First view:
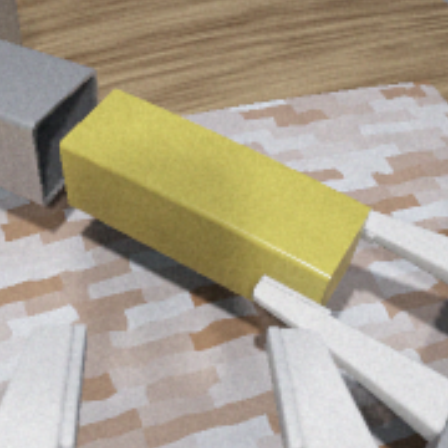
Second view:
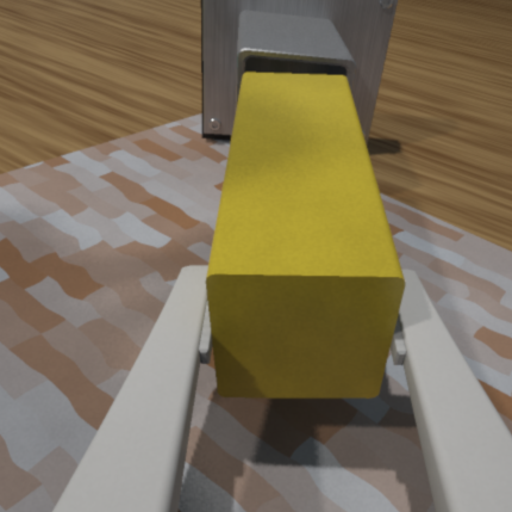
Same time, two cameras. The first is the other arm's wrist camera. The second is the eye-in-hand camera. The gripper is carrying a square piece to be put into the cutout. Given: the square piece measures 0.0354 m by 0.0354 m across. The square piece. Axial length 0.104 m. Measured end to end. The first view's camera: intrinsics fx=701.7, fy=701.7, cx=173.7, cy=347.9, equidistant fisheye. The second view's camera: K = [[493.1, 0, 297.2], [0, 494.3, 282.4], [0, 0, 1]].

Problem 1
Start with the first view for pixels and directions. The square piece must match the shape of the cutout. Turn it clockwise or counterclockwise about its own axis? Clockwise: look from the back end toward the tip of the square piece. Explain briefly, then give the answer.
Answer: Across its tip, its midline runs from (64, 177) to (119, 120)
Matched to the cutout, that would run from (63, 174) to (119, 122)
So it's rolled about 4° counterclockwise
Final answer: Clockwise
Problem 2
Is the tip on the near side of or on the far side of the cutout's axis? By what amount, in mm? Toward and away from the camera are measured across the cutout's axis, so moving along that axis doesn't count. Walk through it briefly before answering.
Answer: The first view: tip at (92, 147), cutout at (69, 138)
The second view: tip at (293, 125), cutout at (292, 114)
Let g be the gap along the axis, d the offset away from the first view's camera, and s the offset downward in the first view
s ≈ 0.2 mm
In the first view it looks 9.3 mm out along the axis: 0.88 g + 0.47 d = 9.3
In the second view it looks 3.8 mm out along the axis: 0.36 g + 0.84 d + 0.4 s = 3.8
Solving: g = 10.6 mm, d = -0.1 mm
Final answer: Near side, 0.1 mm
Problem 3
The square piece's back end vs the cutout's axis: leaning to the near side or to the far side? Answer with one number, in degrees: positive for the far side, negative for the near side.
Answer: -1
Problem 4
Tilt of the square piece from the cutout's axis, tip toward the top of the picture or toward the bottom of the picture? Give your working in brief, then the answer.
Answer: Tip at (92, 147)
50 mm back along its center line: (205, 202)
If it were straight, that would be at (209, 194)
The difference has a component of 8.4 px toward the bottom of the picture
At about 2.79 px/mm, that's 8.4 / 2.79 = 3.0 mm
Its back end leans asin(3.0 / 50) = 3° that way, so its tip points toward the top of the picture
Final answer: Up
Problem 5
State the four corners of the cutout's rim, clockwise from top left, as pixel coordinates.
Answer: (36, 129), (93, 76), (97, 145), (47, 199)
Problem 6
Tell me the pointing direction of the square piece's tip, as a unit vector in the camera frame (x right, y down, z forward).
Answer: [-0.84, -0.48, 0.23]
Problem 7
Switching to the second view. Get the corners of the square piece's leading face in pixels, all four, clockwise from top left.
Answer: (241, 72), (348, 75), (338, 171), (245, 169)
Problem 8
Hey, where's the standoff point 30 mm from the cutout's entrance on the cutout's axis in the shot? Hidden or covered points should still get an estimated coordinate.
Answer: (298, 148)
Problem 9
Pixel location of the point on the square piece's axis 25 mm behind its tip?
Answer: (294, 158)
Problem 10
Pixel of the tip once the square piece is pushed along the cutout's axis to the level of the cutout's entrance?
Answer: (291, 113)
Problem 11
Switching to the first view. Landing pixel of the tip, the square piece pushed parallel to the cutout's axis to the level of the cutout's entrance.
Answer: (69, 138)
